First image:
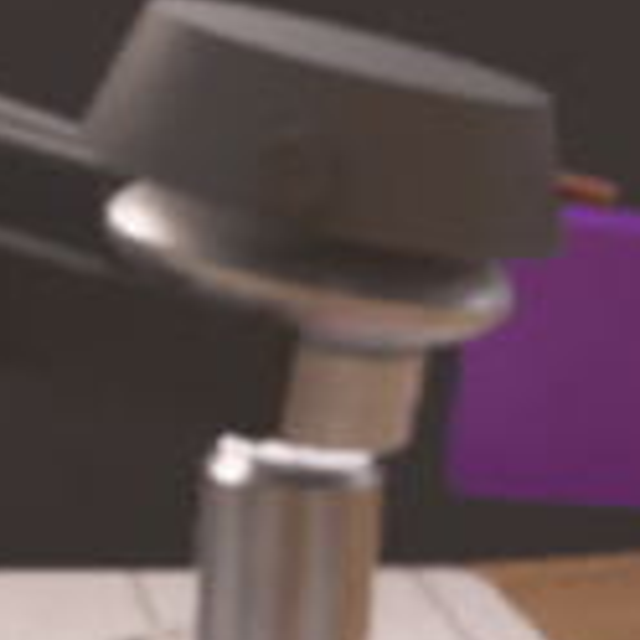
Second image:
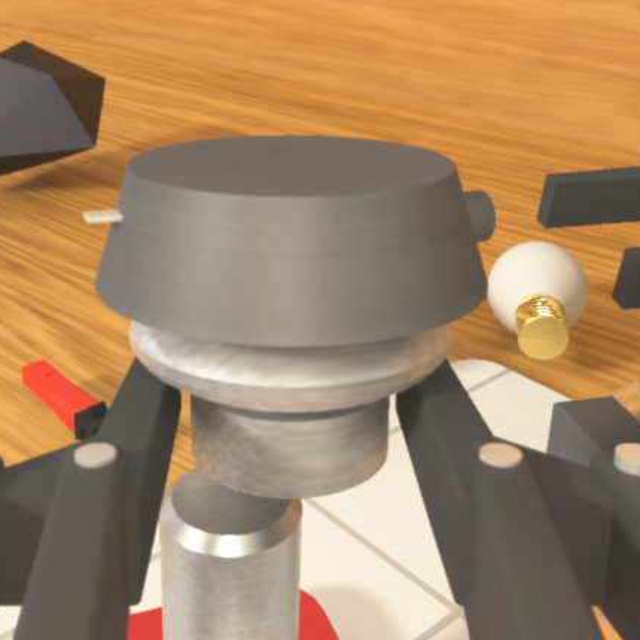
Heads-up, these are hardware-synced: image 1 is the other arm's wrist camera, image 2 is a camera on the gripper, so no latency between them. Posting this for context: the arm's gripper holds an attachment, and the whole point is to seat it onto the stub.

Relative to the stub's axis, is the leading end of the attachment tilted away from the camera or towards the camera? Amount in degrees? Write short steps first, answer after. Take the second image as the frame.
If it were straight, the attachment would be seen about 55° from end-on
It's seen about 62° from end-on
Its top leans 62 - 55 = 7° away from the camera, so its leading end points towards the camera
Answer: towards, 7°

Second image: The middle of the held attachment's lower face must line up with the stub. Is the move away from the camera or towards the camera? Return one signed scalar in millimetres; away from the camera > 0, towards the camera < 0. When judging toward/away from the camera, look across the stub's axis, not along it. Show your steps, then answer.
The second image: leading end at (289, 447), stub at (230, 495)
The first image: leading end at (284, 413), stub at (296, 451)
Let g be the gap along the axis, d the offset away from the second image's camera, and s the offset to the right in the second image
s ≈ 8.9 mm
In the second image it looks 7.0 mm out along the axis: 0.79 g + 0.61 d - 0.02 s = 7.0
In the first image it looks -1.7 mm across the axis (right is positive): 0.89 d - 0.46 s = -1.7
Solving: g = 7.0 mm, d = 2.7 mm
Answer: -2.7

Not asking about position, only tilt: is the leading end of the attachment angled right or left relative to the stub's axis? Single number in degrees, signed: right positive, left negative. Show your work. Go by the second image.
Leading end at (289, 447)
30 mm back along its center line: (290, 261)
If it were straight, that would be at (294, 270)
The difference has a component of 3.1 px left
At about 6.93 px/mm, that's 3.1 / 6.93 = 0.4 mm
Its top leans asin(0.4 / 30) = 1° that way, so its leading end points right
Answer: 1
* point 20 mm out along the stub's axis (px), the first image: (307, 297)
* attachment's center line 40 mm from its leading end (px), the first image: (348, 91)
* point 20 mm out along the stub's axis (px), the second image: (230, 383)
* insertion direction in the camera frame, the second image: [-0.02, 0.93, 0.37]
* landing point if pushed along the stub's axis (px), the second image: (288, 485)
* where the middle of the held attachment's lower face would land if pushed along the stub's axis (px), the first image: (280, 468)

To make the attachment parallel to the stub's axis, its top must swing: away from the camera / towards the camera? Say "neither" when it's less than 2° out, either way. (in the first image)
away

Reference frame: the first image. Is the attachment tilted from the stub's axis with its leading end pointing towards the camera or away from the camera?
away

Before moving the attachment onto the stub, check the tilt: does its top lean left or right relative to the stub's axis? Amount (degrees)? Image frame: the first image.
right, 7°

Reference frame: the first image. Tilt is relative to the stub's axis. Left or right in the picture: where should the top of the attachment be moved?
Left
